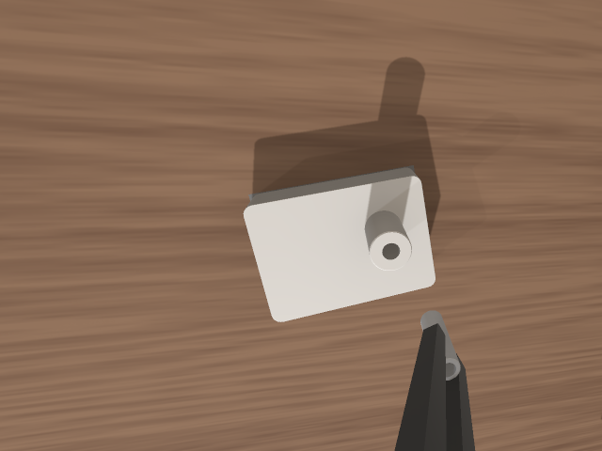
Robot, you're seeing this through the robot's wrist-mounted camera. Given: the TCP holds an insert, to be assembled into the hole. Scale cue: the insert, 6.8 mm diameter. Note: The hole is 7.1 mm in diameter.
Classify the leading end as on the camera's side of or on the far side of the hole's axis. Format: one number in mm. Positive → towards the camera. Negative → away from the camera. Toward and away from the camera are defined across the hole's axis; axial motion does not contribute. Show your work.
Leading end at x=431, y=320, hole at x=391, y=251
Gap along the axis ≈ 44.1 mm
Pushed straight in, it lands at x=408, y=262
Its miss has a component of 16.1 px away from the camera
Scale that way ≈ 2.28 px/mm
Offset = 16.1 / 2.28 = 7.1 mm
Answer: -7.1

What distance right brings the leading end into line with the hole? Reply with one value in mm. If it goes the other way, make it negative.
-4.8

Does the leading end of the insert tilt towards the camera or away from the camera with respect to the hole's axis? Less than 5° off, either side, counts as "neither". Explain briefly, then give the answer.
Leading end at x=431, y=320
20 mm back along its center line: x=445, y=361
If it were straight, that would be at x=447, y=360
The difference has a component of 0.4 px away from the camera
At about 3.15 px/mm, that's 0.4 / 3.15 = 0.1 mm
Its tail end leans asin(0.1 / 20) = 0° that way
Answer: neither
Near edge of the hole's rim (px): x=388, y=243
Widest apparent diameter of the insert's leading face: 22 px
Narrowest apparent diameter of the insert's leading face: 19 px
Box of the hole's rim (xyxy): [382, 243, 400, 259]
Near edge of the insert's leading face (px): x=428, y=311
